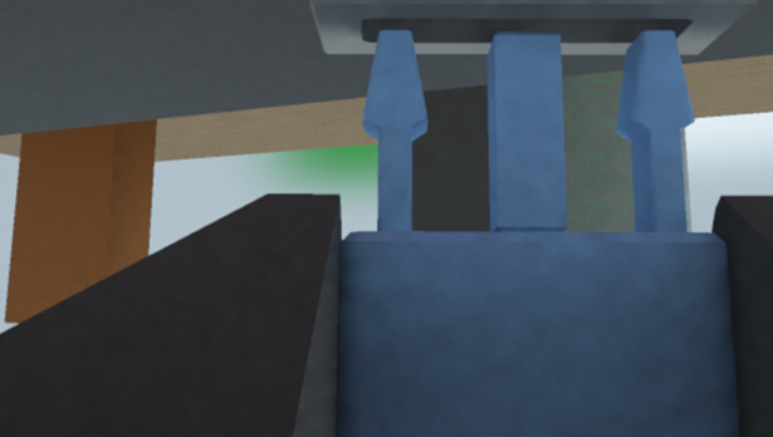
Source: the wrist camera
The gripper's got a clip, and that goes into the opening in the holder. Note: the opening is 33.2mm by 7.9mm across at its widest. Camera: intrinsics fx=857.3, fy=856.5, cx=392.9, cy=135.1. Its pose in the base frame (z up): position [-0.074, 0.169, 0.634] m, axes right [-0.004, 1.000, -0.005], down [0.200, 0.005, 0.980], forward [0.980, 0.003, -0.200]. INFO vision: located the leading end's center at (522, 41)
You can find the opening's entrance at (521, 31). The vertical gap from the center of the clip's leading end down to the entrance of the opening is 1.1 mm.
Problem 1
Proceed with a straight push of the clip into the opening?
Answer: Yes. It's lined up and straight, so push it straight in.
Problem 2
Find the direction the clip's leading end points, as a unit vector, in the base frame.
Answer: [0.00, 0.00, -1.00]
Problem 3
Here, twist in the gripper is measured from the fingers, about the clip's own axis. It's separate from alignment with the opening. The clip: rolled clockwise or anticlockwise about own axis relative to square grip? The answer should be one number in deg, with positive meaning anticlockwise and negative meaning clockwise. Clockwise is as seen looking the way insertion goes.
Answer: 0.0
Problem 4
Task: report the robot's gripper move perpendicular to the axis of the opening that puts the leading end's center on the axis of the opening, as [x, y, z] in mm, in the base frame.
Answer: [0.0, 0.0, 0.0]
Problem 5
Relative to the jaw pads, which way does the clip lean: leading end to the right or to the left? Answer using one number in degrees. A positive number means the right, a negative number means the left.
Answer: 0.0
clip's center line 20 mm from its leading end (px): (527, 237)
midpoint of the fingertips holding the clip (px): (523, 270)
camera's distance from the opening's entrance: 9.0 cm
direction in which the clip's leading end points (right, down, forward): [0.00, -0.98, 0.20]
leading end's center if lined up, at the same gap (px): (522, 41)
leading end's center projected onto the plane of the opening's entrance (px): (521, 31)
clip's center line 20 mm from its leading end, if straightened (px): (527, 237)
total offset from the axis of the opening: 0.0 mm
